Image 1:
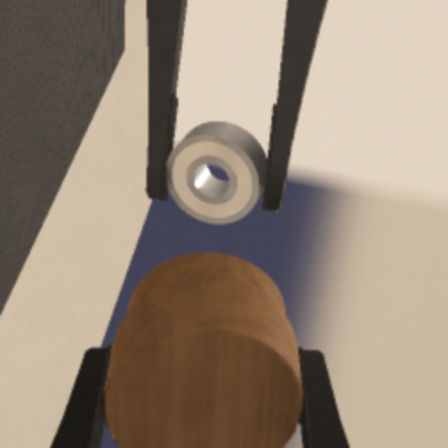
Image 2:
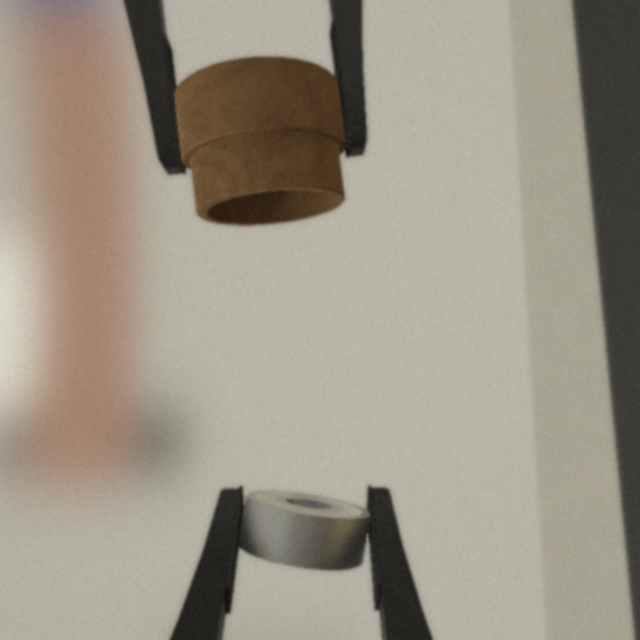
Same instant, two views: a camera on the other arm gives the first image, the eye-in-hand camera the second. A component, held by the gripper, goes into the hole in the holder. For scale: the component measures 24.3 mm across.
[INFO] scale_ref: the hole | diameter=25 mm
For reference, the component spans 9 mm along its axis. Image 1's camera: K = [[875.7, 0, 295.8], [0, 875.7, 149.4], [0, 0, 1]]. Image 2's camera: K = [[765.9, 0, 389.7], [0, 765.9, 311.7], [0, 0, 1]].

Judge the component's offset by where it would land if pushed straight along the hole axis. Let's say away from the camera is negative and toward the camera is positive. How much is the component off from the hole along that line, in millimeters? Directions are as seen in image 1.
-3 mm
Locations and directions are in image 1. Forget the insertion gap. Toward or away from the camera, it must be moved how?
Toward the camera
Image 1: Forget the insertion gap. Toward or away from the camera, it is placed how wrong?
Too far away from the camera
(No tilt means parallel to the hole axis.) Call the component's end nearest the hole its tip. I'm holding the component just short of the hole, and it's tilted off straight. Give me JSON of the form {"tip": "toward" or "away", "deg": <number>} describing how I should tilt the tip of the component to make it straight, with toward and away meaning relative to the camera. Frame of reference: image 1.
{"tip": "away", "deg": 2}
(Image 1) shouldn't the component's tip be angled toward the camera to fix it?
no
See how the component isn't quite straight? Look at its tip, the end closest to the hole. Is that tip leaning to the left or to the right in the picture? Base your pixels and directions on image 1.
Left
